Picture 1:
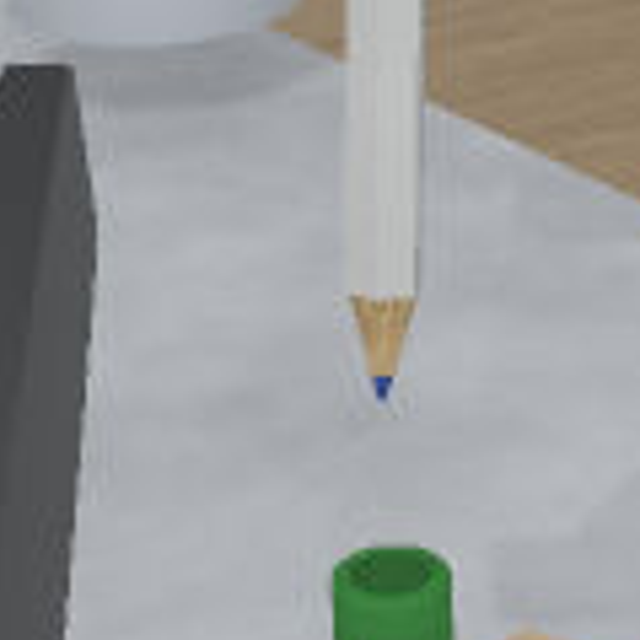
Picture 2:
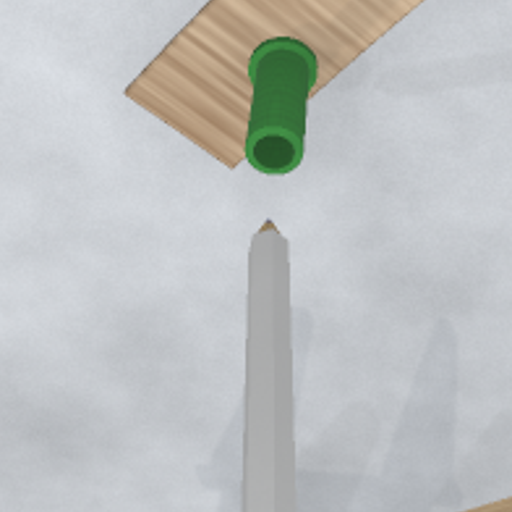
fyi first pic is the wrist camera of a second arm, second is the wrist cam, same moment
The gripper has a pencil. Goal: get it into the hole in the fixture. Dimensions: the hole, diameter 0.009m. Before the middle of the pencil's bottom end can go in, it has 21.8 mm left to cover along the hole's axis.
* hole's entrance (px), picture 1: (390, 572)
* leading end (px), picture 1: (382, 400)
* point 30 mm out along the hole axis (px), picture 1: (376, 314)
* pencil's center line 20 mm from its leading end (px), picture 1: (384, 207)
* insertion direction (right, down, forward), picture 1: [0.04, 0.92, 0.39]
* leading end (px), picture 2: (268, 220)
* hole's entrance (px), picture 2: (274, 152)
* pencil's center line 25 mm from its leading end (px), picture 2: (268, 280)
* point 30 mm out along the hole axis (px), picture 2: (265, 231)
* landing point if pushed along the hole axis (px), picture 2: (274, 163)
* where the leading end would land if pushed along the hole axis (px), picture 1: (392, 587)

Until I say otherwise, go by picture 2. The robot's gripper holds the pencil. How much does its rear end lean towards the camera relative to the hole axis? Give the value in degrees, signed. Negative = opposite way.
9.3

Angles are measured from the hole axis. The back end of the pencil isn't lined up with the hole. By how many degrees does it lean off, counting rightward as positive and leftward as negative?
+2.6°

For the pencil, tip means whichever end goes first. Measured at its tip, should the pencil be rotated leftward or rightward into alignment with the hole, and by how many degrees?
Rightward, 2.6°

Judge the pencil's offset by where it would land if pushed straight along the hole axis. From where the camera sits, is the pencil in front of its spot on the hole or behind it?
behind

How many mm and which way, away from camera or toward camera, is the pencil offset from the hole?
3 mm away from the camera.

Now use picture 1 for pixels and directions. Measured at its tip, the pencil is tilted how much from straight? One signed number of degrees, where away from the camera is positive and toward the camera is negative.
-9.0°

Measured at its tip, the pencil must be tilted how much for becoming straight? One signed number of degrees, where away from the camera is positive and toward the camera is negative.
+9.0°

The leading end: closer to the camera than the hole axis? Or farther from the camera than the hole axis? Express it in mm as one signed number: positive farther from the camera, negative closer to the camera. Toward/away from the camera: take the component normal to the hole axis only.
-3
